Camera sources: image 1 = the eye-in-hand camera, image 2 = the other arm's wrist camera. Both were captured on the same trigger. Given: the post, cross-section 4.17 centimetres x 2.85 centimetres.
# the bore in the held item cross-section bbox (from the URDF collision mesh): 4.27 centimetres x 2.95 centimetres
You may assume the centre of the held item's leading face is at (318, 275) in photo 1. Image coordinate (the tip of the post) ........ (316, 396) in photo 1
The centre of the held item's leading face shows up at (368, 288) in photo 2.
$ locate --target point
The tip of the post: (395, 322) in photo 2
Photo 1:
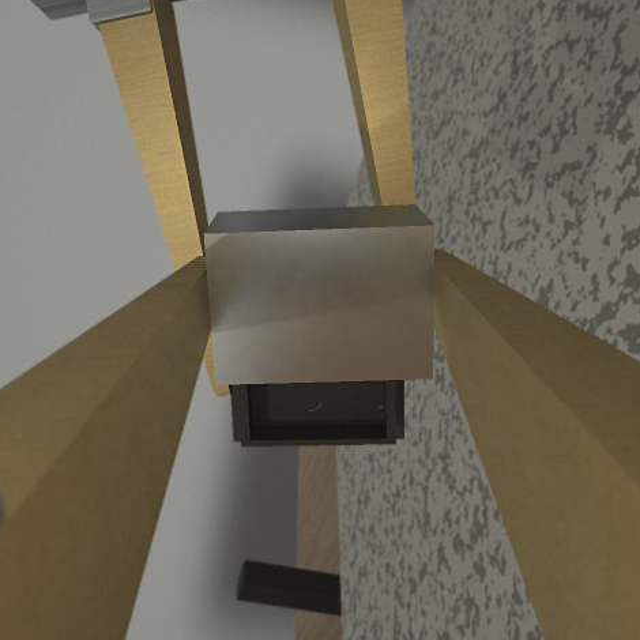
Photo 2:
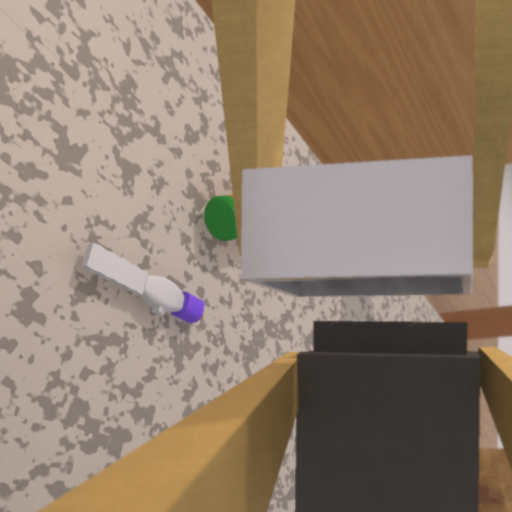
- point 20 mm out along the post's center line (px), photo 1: (316, 433)
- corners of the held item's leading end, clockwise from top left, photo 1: (217, 211), (415, 204), (415, 337), (226, 343)
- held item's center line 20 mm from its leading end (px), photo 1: (320, 303)
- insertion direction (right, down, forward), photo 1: [0.05, -0.21, 0.98]
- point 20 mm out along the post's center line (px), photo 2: (396, 254)
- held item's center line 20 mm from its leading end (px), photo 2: (368, 201)
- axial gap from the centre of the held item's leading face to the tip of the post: 7 mm
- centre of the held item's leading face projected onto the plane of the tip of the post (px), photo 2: (368, 319)
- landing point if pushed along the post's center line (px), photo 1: (318, 268)
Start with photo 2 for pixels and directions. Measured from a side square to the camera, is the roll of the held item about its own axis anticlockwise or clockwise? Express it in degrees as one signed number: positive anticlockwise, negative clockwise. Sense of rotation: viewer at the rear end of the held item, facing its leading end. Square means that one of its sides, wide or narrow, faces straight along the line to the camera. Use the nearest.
-11
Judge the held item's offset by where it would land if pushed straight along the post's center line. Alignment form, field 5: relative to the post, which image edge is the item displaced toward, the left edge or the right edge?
Left edge
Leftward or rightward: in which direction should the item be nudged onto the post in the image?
Rightward
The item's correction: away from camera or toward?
Away from the camera.
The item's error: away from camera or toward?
Toward the camera.
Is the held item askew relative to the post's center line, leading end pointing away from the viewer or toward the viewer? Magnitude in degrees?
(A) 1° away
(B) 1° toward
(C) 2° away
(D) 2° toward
D
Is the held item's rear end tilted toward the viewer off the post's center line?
no
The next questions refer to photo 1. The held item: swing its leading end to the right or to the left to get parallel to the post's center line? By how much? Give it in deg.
right, 1°
